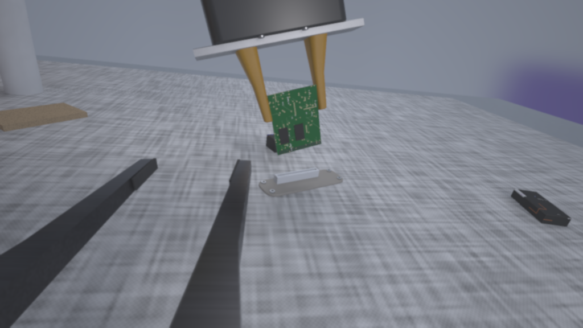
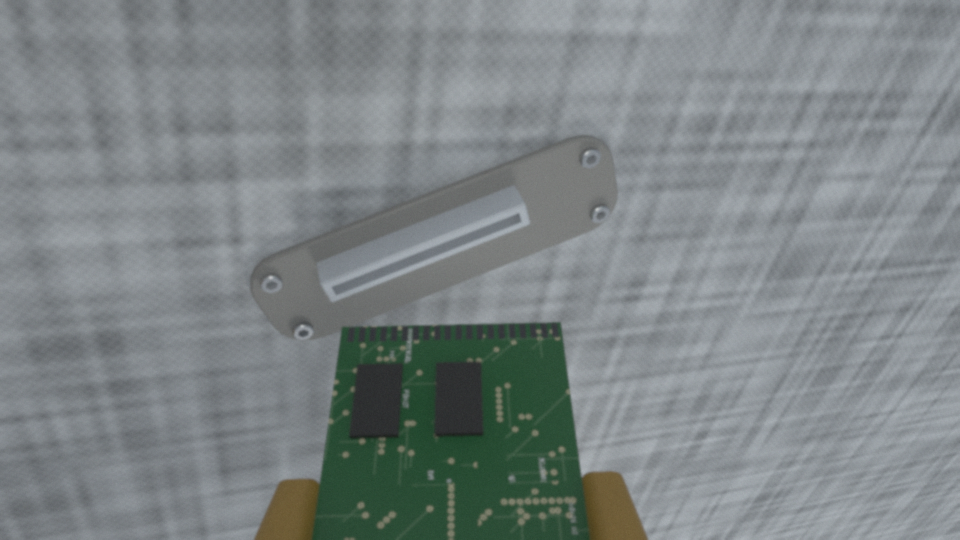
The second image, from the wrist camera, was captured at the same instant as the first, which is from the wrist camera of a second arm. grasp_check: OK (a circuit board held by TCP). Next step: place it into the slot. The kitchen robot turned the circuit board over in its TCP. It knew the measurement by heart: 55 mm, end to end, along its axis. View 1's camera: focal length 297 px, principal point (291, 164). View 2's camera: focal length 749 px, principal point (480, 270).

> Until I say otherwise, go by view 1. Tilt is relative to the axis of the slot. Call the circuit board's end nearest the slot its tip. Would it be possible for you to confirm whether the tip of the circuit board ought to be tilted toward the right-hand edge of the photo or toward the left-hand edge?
It ought to be tilted toward the left-hand edge.
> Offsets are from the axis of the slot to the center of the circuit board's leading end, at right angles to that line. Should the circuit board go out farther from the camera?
No
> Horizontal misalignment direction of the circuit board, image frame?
left
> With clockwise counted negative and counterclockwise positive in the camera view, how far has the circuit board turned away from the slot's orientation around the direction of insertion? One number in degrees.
-14°
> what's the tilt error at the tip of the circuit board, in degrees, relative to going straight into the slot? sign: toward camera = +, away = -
-8°
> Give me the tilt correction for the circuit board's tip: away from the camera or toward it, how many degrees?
Toward the camera, 8°
